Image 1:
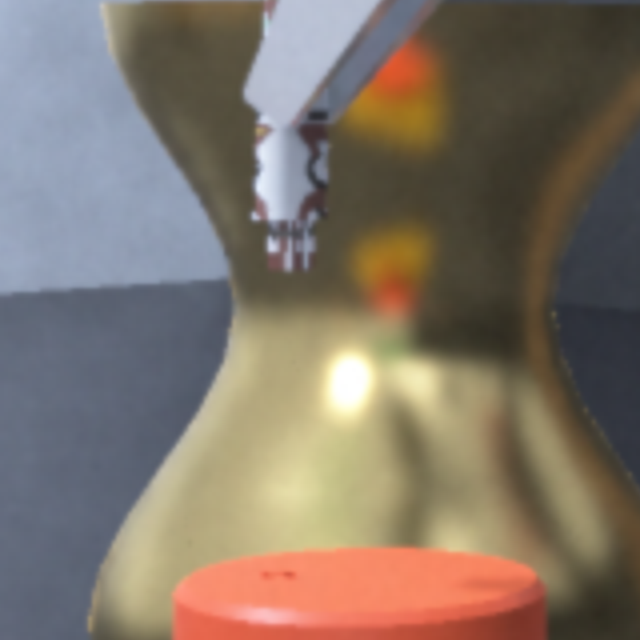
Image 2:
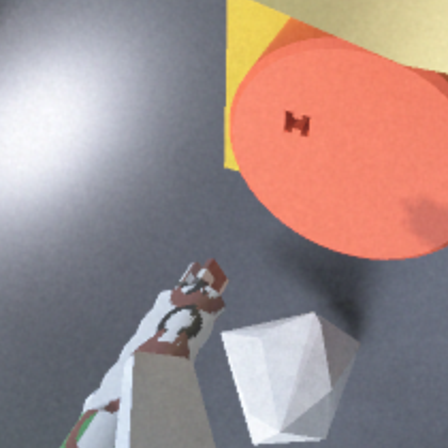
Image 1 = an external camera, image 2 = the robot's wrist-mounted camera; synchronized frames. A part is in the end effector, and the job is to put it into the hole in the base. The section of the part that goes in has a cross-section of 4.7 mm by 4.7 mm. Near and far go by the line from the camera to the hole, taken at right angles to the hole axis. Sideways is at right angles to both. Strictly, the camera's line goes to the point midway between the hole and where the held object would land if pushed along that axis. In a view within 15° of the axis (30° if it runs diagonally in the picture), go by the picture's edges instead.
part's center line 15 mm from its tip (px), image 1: (291, 165)
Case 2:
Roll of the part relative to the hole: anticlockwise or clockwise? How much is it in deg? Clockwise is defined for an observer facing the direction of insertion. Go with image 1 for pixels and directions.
anticlockwise, 36°
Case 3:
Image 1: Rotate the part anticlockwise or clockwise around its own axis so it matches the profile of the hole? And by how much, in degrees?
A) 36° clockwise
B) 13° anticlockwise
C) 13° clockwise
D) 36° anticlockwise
A
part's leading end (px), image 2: (210, 271)
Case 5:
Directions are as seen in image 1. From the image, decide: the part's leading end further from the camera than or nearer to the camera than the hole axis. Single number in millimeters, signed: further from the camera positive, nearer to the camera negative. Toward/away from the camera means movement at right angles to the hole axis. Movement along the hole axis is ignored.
0.8
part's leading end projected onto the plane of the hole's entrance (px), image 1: (285, 573)
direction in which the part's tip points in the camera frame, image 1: [0.00, 1.00, -0.07]
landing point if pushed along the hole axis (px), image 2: (301, 122)
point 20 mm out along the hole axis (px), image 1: (281, 434)
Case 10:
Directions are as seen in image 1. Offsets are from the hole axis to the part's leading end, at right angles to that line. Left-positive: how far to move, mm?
0.9 mm
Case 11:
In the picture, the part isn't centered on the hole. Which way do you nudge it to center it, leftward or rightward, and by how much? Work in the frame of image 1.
Leftward, 0.9 mm
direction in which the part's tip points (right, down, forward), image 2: [0.44, -0.50, 0.74]
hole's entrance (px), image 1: (279, 574)
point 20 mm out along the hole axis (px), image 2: (259, 183)
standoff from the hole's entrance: 43.8 mm
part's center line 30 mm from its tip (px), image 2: (115, 424)
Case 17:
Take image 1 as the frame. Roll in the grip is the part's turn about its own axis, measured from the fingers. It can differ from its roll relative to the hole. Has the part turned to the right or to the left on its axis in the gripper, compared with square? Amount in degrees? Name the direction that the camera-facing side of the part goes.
left, 24°
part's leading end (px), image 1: (290, 269)
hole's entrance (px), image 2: (296, 124)
